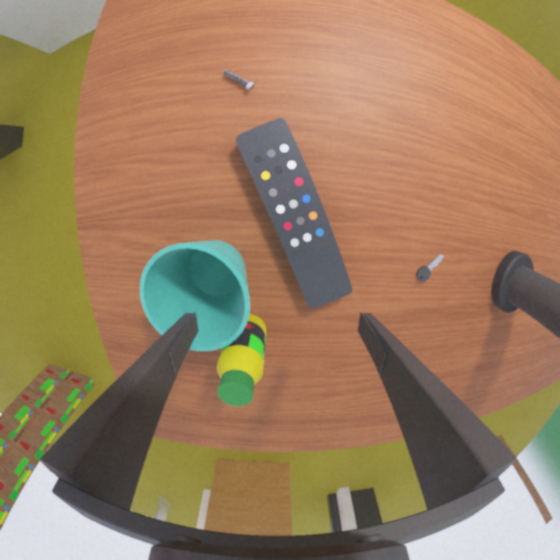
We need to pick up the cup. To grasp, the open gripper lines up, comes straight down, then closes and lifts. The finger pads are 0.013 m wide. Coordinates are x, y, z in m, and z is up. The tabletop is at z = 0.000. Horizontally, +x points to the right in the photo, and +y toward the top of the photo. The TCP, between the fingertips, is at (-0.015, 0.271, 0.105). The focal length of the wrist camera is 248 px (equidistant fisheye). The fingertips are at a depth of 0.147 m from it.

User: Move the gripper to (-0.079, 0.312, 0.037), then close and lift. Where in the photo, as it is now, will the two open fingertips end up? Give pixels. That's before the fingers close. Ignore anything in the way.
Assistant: (148, 240) and (260, 236)

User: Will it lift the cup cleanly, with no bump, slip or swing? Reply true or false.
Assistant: false
